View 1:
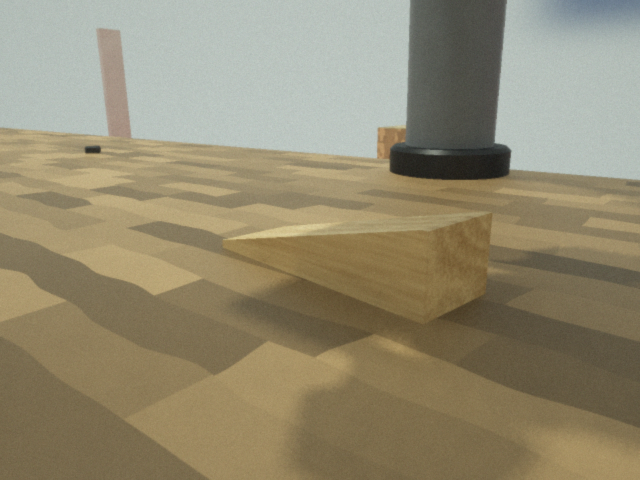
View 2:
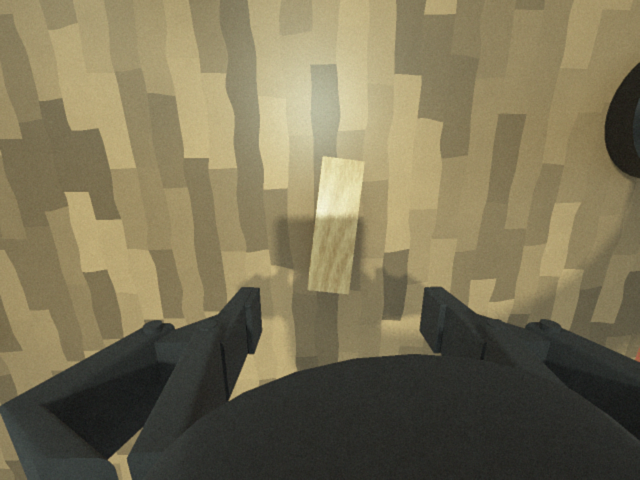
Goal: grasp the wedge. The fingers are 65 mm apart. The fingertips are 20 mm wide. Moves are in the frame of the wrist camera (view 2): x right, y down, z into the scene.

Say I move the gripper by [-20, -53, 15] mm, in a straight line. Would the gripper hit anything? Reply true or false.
false
